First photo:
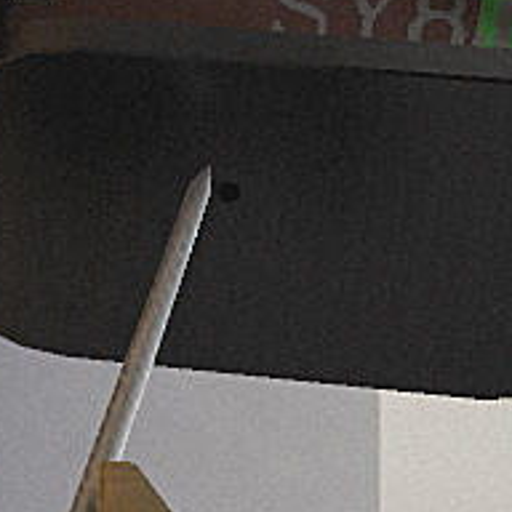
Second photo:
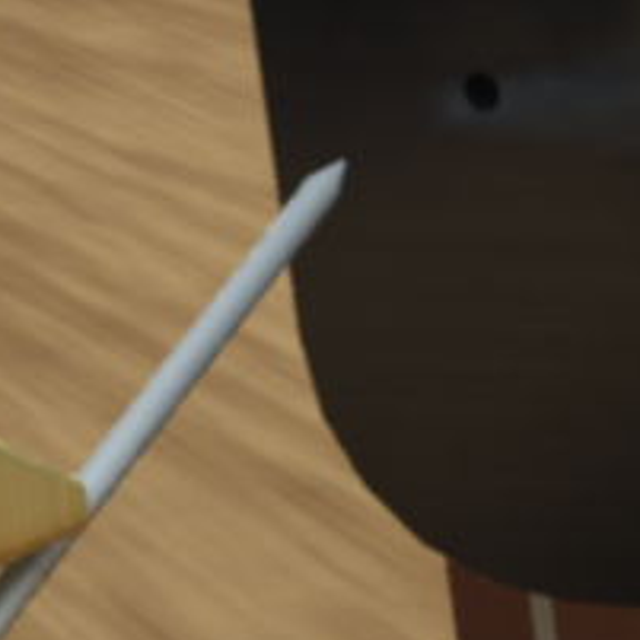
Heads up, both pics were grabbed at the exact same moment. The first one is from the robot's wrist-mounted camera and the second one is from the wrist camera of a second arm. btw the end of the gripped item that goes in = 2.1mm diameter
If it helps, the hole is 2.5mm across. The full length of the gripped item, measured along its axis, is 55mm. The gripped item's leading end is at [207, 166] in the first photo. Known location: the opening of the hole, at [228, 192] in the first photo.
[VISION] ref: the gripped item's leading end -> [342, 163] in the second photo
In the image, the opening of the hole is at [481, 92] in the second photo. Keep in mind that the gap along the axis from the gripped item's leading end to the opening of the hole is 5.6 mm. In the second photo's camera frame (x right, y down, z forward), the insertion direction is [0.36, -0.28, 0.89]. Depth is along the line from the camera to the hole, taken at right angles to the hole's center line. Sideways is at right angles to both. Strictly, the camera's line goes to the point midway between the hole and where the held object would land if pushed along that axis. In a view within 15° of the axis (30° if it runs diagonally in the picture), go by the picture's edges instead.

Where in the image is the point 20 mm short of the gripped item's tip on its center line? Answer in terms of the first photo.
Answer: [153, 320]
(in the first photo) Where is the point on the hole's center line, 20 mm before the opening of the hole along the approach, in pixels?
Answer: [242, 336]
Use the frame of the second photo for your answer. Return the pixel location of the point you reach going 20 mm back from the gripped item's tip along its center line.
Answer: [199, 348]
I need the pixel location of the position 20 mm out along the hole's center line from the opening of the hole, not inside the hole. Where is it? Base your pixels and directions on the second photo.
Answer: [309, 185]
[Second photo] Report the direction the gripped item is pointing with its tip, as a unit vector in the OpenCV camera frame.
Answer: [0.25, -0.51, 0.82]
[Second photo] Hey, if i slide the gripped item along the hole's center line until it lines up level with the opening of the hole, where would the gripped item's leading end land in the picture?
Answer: [389, 137]
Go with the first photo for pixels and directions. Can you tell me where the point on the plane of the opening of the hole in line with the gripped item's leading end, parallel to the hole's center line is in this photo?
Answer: [205, 134]
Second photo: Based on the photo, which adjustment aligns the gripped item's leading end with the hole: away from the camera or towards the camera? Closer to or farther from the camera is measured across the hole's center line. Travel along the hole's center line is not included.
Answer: towards
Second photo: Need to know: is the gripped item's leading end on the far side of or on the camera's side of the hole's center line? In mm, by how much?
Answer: 7.6 mm to the far side
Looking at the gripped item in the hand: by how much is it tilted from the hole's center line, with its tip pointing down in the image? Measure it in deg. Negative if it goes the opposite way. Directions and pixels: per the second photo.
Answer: -15
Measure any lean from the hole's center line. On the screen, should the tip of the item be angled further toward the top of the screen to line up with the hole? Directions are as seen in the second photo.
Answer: No
